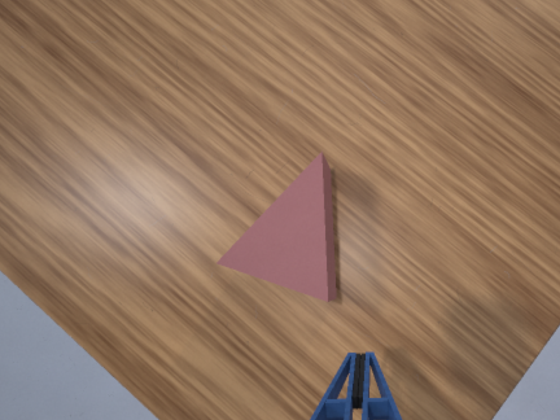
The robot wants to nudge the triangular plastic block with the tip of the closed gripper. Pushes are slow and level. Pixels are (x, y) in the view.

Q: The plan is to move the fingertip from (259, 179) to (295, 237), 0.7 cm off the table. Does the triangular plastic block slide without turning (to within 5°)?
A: Yes.
